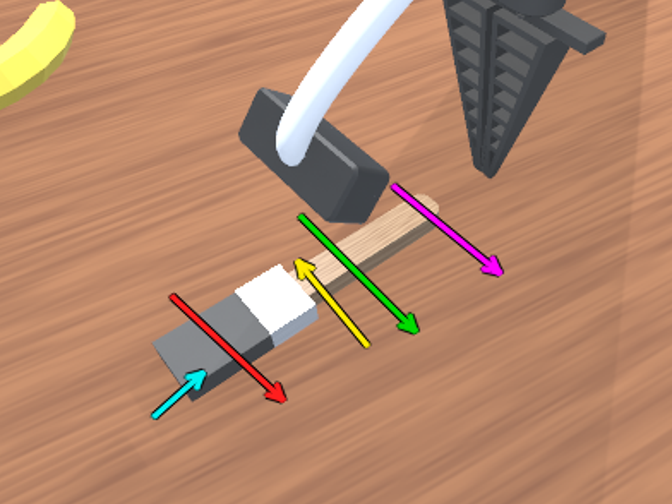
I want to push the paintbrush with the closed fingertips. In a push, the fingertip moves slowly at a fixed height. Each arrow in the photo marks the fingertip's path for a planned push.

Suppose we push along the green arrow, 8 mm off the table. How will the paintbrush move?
It slides, and turns clockwise by about 45° (seen from above).
